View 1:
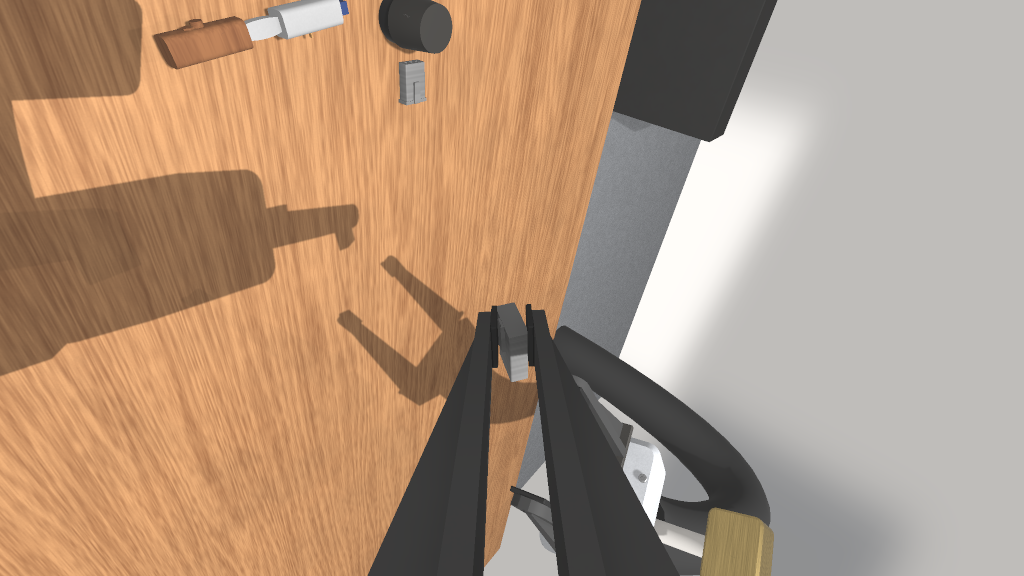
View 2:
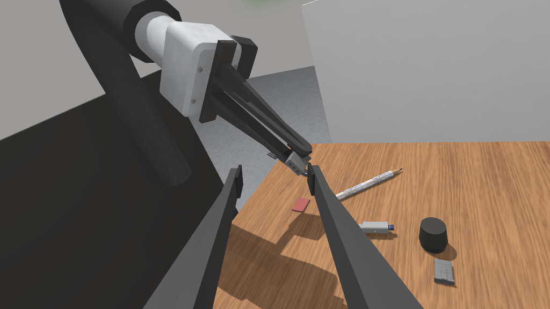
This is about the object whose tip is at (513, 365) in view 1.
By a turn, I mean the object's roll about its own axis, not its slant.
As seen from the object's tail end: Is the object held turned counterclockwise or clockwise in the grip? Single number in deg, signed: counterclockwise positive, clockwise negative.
15.8
